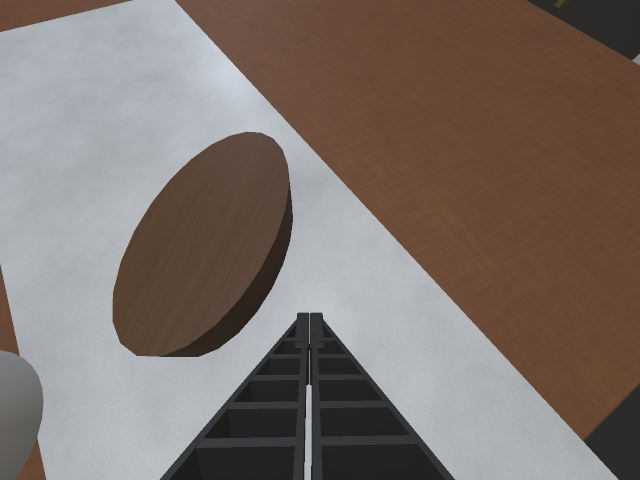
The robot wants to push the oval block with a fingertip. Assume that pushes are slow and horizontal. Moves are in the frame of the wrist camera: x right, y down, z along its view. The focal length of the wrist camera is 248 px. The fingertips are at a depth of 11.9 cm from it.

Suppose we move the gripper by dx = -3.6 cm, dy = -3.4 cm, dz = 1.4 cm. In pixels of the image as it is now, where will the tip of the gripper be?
(244, 257)

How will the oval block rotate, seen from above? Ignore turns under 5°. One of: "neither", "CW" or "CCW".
neither
